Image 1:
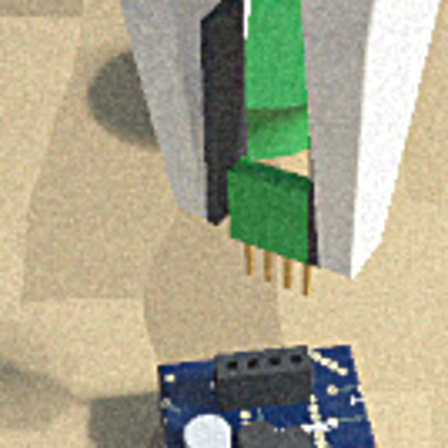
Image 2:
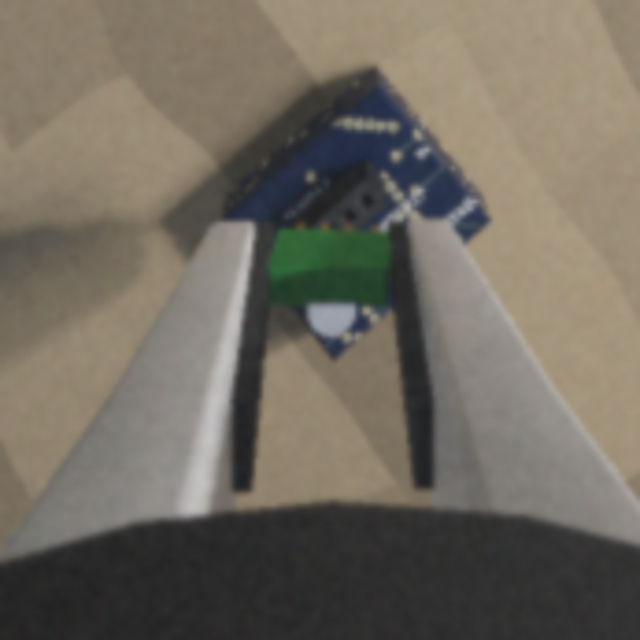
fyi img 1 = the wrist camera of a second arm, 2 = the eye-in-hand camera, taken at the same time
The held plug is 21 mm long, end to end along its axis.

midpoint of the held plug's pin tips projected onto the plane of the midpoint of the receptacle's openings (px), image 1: (276, 339)
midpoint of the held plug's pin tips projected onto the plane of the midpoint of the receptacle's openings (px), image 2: (336, 189)
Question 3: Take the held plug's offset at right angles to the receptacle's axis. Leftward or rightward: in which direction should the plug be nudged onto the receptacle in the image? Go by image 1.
Leftward
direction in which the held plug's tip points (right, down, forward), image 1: [0.01, 0.86, 0.51]
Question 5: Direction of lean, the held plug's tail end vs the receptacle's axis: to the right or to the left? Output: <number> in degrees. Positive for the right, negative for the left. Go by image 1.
-1.6
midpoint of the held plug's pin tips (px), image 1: (277, 283)
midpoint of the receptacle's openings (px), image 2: (340, 224)
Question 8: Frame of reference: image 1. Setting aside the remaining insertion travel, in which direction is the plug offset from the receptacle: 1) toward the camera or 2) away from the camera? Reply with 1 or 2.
2
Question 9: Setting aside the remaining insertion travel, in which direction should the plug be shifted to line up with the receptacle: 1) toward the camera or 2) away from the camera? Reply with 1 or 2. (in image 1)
1
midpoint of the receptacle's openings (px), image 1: (263, 361)
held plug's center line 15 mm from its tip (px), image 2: (330, 268)
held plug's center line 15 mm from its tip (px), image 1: (277, 207)
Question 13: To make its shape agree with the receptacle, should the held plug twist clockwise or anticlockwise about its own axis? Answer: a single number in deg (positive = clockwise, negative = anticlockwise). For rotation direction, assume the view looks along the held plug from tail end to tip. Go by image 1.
-39.3
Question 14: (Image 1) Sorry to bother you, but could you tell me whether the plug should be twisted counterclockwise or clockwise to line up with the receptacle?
Counterclockwise
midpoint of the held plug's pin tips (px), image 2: (338, 228)
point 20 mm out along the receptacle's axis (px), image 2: (343, 288)
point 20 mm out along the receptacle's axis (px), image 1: (265, 275)
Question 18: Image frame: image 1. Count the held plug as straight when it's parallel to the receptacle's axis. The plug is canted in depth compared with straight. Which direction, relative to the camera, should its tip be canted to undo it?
Away from the camera
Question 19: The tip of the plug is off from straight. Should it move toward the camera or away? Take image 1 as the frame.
away
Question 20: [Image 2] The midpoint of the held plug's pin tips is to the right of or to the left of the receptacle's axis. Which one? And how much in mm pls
0.3 mm left
